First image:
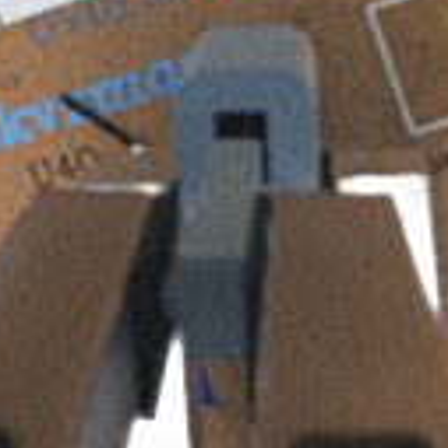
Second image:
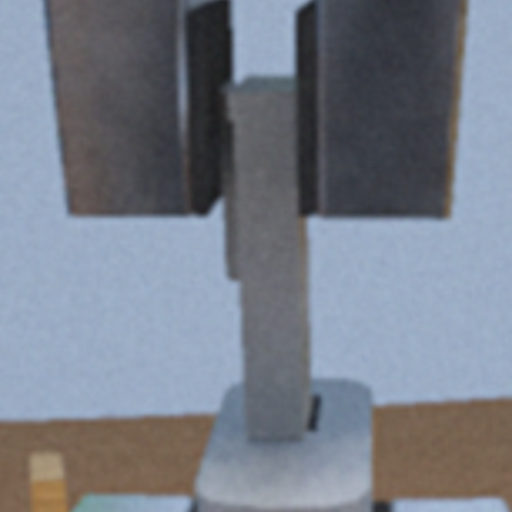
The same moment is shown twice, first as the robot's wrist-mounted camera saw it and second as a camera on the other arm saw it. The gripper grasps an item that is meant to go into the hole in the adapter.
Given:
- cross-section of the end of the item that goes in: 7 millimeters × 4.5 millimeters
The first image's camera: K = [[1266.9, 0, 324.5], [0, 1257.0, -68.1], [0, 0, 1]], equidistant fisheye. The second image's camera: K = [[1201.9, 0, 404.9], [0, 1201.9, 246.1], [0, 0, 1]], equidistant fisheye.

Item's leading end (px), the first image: [237, 175]
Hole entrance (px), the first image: [241, 148]
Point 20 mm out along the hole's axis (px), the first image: [227, 236]
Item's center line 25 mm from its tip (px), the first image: [217, 296]
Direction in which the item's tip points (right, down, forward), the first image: [-0.01, -0.17, 0.99]
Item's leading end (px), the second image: [280, 424]
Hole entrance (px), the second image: [290, 412]
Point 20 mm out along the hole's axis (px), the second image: [283, 174]
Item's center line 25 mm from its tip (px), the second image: [271, 114]
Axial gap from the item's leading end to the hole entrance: 0.2 mm
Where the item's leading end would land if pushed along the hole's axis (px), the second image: [280, 425]
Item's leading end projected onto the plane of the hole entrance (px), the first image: [237, 174]

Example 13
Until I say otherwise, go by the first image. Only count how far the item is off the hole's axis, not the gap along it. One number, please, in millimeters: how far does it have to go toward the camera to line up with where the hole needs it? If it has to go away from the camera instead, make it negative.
+2.6 mm

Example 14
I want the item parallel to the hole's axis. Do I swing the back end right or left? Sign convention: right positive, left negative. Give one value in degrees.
0

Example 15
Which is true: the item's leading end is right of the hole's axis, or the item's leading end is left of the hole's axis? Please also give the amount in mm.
0.0 mm
